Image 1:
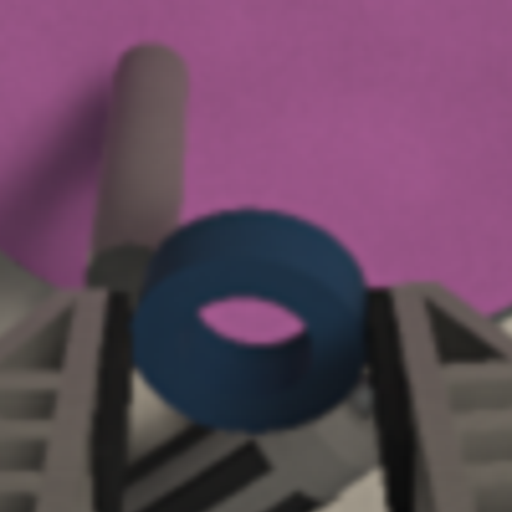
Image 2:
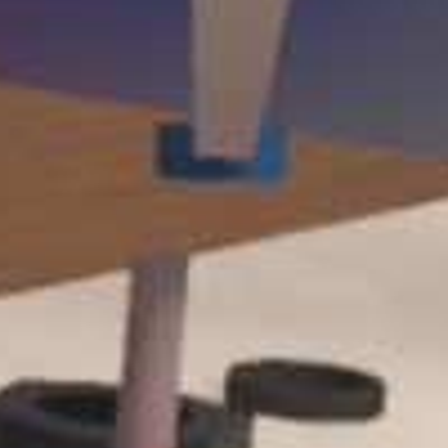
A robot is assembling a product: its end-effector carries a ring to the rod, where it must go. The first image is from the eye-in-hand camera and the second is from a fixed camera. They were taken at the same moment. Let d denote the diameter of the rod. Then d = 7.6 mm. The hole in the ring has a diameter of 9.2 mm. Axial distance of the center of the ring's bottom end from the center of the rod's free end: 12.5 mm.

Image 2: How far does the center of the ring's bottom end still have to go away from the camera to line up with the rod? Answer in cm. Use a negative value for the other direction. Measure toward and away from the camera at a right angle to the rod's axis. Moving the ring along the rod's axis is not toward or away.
1.0
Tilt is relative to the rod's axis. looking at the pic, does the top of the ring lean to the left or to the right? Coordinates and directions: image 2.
left
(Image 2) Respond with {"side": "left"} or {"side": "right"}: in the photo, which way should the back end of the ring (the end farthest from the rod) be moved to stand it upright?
{"side": "right"}
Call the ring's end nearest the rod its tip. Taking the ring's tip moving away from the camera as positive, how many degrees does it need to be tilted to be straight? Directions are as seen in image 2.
6°
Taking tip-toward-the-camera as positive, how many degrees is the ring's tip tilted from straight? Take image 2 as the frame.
6 degrees
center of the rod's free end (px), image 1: (131,282)
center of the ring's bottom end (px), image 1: (255,295)
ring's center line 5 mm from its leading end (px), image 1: (249,334)
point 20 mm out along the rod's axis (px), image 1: (118,422)
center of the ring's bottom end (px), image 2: (220,177)
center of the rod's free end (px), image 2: (161,254)
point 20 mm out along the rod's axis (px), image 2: (174,103)
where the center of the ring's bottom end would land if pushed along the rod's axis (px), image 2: (211,273)
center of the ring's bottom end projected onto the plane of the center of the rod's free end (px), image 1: (253,215)
